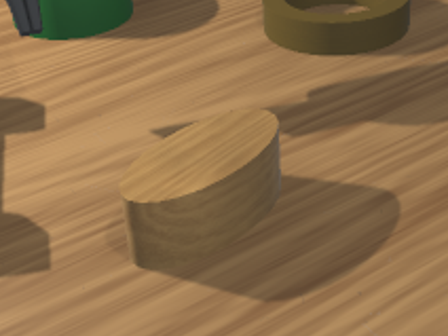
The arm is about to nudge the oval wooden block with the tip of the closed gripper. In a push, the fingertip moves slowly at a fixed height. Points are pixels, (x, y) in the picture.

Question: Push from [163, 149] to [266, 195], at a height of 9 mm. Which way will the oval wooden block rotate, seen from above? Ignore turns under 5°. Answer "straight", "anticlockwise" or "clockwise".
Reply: clockwise
